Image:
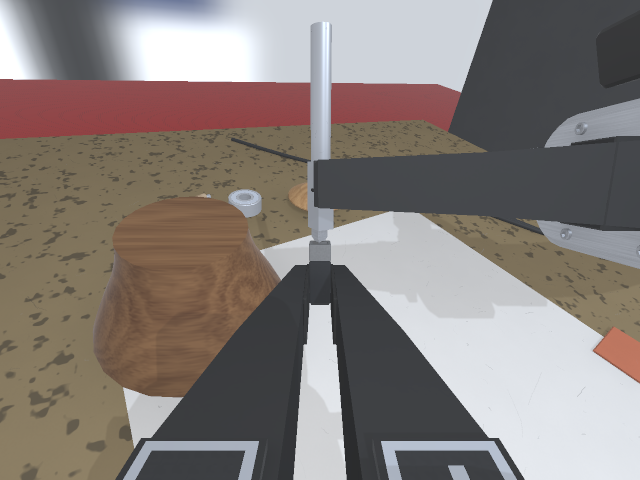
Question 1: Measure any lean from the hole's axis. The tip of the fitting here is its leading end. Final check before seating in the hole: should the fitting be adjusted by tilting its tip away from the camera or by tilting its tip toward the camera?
It should be adjusted by tilting its tip 3° toward the camera.
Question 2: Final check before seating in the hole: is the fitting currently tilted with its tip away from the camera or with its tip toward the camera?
It is tilted with its tip 3° away from the camera.
